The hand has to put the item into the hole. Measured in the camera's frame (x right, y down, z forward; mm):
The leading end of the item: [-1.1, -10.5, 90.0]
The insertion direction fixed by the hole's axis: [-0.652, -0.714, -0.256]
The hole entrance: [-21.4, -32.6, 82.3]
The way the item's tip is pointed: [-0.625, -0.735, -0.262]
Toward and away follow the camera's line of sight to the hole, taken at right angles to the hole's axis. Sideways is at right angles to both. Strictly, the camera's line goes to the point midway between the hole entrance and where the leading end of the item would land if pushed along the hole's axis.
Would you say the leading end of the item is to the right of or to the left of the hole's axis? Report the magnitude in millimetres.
0 mm

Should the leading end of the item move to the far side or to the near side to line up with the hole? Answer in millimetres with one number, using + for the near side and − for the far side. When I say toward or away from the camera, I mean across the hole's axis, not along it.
0

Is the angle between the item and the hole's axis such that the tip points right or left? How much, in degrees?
right, 2°
